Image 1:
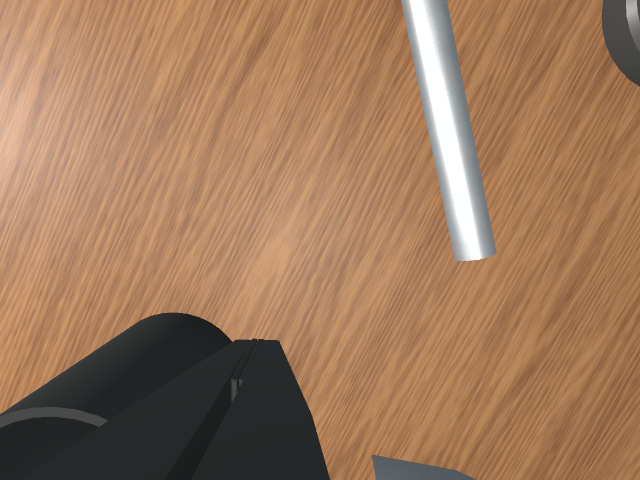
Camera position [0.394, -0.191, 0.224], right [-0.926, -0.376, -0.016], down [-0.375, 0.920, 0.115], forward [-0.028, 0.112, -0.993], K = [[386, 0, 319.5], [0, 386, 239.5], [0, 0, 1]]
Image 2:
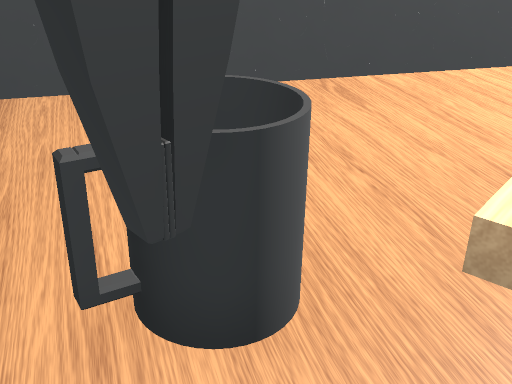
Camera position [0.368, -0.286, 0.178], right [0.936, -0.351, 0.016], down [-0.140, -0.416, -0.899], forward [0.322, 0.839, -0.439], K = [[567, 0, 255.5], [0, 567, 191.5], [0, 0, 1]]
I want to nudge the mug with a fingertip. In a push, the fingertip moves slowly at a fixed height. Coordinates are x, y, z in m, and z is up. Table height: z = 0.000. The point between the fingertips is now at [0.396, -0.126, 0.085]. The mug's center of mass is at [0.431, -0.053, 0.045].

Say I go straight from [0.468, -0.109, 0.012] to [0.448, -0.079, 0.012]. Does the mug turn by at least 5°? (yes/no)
no
